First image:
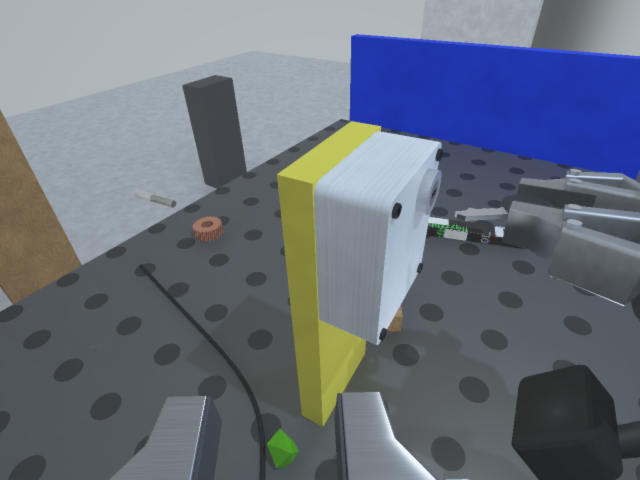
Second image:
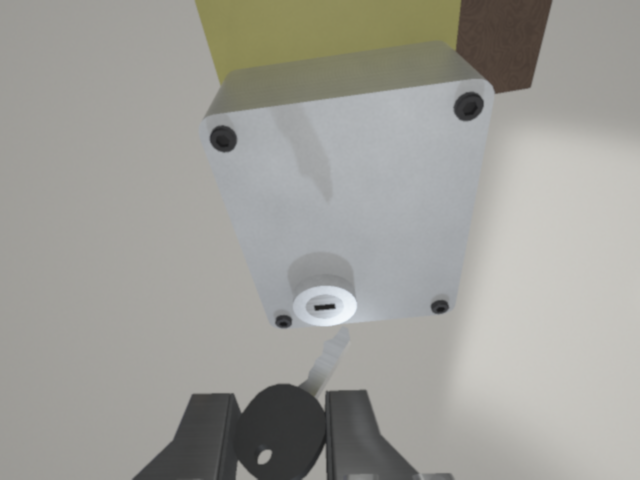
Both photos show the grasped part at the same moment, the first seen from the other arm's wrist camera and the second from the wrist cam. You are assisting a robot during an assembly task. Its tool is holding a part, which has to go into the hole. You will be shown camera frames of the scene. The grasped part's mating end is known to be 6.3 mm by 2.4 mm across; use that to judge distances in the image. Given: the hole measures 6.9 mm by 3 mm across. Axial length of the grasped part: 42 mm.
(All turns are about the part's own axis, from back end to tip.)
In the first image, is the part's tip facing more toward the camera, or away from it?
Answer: Toward
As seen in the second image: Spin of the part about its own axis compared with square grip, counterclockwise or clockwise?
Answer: Counterclockwise
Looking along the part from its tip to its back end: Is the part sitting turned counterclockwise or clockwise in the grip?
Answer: Clockwise
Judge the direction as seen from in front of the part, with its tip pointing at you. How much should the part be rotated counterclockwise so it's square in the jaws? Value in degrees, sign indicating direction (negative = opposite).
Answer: 11
